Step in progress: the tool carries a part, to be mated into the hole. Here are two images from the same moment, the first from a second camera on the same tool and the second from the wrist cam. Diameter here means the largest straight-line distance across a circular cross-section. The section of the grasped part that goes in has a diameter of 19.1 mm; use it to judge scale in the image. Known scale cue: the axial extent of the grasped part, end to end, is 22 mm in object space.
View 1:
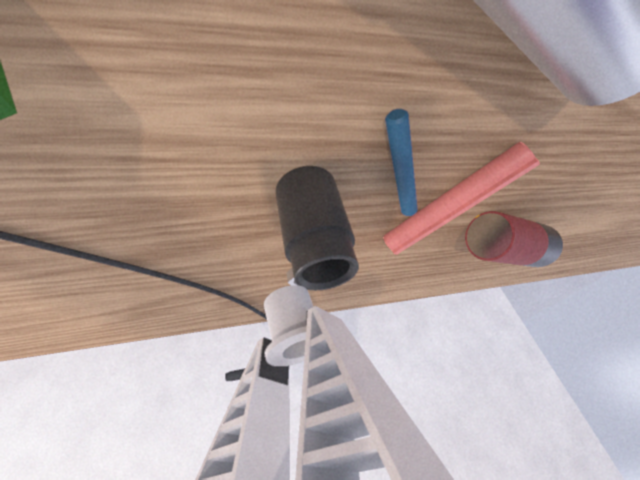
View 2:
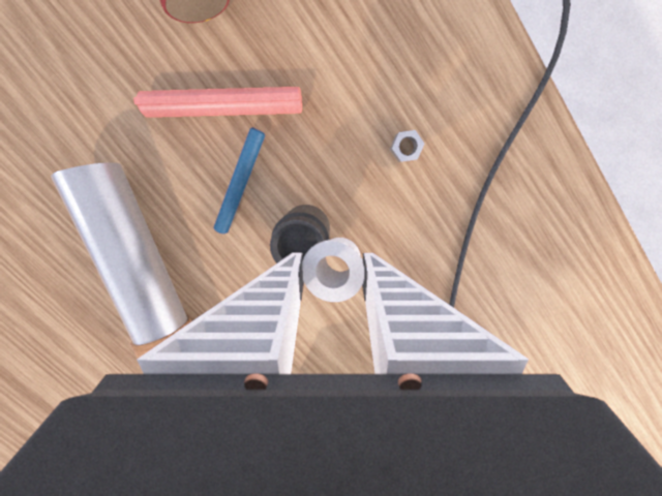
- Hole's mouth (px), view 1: (327, 275)
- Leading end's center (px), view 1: (286, 299)
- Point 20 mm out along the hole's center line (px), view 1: (339, 323)
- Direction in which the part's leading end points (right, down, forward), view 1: [-0.32, -0.69, 0.65]
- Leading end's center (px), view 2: (340, 257)
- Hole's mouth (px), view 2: (297, 247)
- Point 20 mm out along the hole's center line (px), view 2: (291, 259)
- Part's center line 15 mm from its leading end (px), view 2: (335, 266)
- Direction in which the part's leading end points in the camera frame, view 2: [0.17, -0.24, 0.96]
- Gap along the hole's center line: 1.7 mm
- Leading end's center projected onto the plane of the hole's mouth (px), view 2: (340, 256)
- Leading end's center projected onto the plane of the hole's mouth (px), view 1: (286, 295)
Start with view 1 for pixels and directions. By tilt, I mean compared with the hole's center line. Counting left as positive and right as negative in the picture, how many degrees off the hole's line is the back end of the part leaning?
-7°
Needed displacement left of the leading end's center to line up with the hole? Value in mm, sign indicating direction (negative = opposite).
-18.1
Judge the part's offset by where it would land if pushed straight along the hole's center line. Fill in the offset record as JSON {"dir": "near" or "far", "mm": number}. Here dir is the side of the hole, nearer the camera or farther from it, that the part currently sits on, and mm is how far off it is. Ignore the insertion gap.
{"dir": "far", "mm": 10.5}
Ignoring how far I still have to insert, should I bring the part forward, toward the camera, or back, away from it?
I should bring it forward.
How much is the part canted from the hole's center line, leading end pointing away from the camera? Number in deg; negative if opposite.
6
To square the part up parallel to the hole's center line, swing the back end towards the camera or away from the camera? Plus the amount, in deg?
6 deg away
